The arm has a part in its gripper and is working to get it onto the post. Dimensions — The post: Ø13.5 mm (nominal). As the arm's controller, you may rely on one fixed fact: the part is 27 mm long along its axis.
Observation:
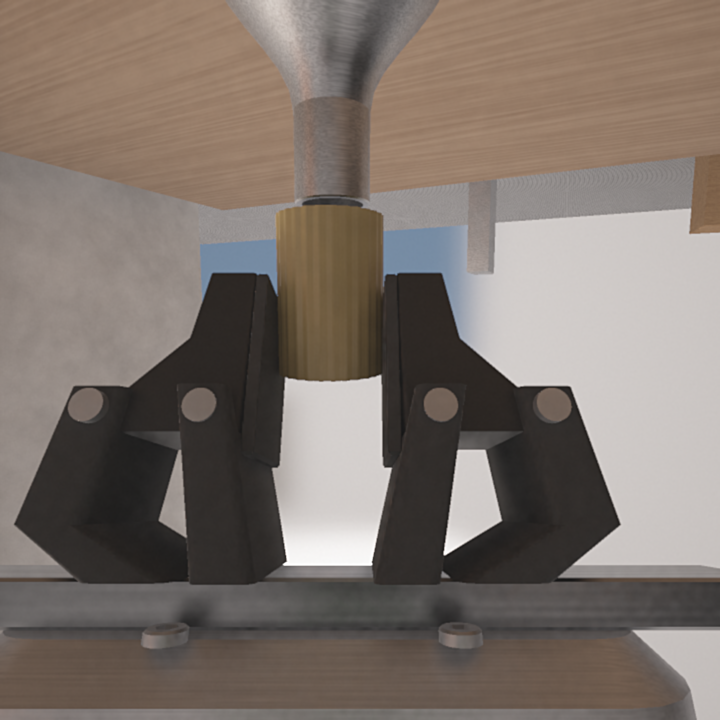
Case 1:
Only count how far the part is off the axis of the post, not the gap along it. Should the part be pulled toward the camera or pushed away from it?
pushed

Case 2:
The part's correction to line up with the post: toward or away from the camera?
Away
